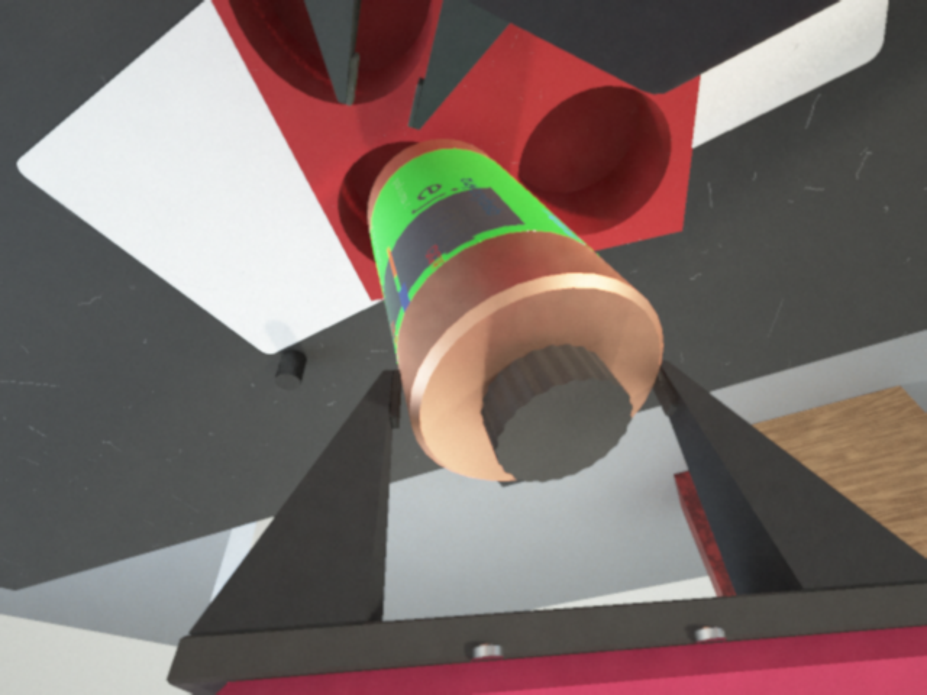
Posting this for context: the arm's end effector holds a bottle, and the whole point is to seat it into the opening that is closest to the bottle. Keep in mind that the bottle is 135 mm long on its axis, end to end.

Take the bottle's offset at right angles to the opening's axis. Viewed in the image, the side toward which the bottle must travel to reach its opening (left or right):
Left

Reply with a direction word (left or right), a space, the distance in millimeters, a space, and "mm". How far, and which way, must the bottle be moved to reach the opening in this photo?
left 13 mm

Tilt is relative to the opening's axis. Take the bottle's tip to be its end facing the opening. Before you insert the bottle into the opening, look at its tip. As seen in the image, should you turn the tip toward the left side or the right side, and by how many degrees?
The right side, 10 degrees

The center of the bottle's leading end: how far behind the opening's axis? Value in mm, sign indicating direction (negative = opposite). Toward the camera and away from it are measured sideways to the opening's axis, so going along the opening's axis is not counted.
-8

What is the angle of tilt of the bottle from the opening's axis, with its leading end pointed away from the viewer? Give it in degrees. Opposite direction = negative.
+10

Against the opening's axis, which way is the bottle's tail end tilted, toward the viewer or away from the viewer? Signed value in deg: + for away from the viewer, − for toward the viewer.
-10

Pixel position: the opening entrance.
(412, 215)

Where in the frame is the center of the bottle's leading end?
(440, 214)

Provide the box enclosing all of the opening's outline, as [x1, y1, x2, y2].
[337, 142, 484, 273]

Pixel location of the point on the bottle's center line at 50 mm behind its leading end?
(468, 263)

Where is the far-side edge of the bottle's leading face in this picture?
(441, 274)

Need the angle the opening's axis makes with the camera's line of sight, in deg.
30°

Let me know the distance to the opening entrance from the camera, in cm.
22.8 cm

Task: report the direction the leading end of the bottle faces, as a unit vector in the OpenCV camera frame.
[-0.26, -0.58, 0.77]

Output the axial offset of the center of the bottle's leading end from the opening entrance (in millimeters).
14 mm

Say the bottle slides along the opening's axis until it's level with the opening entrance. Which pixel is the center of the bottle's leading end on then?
(440, 199)

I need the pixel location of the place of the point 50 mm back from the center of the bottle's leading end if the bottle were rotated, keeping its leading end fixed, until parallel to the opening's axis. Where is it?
(443, 283)
